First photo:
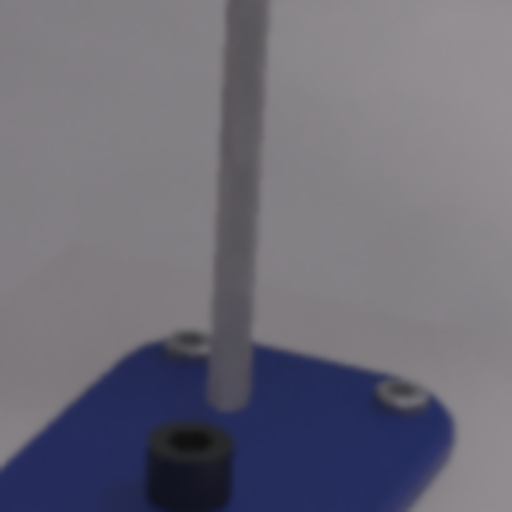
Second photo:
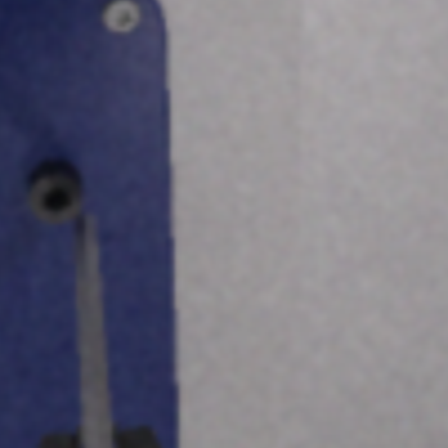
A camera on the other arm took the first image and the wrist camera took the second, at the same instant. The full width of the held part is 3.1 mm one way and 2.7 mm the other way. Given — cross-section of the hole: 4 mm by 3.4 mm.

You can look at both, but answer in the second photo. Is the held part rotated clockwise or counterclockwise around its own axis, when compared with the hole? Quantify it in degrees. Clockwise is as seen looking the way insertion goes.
Unclear from this view: somewhere between 4 degrees clockwise and 33 degrees counterclockwise. A closer look or another angle would help.
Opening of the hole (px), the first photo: (190, 441)
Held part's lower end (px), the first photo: (228, 403)
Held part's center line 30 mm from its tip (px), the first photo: (246, 28)
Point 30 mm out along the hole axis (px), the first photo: (207, 74)
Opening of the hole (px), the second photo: (56, 200)
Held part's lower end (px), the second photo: (84, 221)
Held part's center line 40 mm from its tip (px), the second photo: (97, 425)
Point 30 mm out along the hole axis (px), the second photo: (60, 337)
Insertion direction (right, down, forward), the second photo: [-0.09, -0.45, 0.89]
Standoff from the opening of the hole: 4.4 mm
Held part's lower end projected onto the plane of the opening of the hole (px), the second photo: (83, 203)
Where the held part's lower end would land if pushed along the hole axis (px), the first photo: (225, 454)
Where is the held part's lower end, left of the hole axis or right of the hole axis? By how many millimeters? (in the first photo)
Right, 2.7 mm
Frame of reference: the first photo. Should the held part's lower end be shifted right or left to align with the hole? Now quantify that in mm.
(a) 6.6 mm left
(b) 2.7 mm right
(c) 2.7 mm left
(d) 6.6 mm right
c
